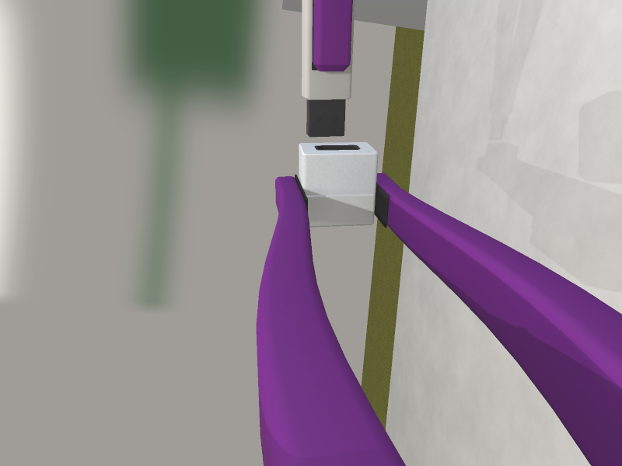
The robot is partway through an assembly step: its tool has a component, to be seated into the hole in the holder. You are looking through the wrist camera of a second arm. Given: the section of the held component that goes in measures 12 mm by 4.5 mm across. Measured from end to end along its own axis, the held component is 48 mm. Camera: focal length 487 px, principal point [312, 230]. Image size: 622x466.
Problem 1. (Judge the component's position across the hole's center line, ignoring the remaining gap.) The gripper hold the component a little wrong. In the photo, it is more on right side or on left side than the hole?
Left side

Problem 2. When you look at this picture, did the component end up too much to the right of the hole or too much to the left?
left

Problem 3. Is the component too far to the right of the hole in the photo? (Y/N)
N

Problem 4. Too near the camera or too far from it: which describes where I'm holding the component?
Too far from it.
